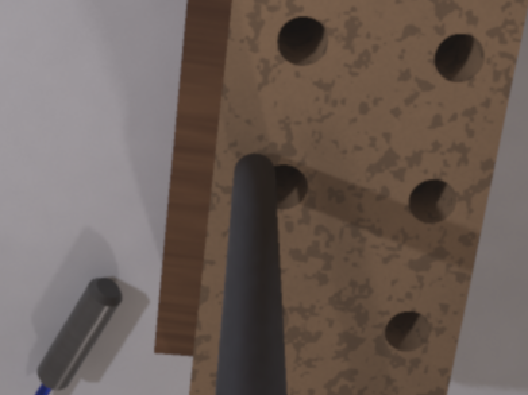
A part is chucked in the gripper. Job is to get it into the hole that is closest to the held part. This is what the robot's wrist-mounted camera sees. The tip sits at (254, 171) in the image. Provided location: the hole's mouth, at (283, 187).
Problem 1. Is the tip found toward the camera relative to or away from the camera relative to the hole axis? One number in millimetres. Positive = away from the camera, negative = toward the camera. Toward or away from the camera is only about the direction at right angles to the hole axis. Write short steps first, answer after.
Tip at (254, 171), hole at (283, 187)
Gap along the axis ≈ 2.4 mm
Pushed straight in, it lands at (254, 165)
Its miss has a component of 23.0 px toward the camera
Scale that way ≈ 4.63 px/mm
Offset = 23.0 / 4.63 = 5.0 mm
So: -5.0
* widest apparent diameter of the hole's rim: 49 px
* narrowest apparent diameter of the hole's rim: 45 px
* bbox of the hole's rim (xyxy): [258, 164, 307, 209]
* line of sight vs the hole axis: 28°
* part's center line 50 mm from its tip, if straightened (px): (257, 371)
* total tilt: 1°
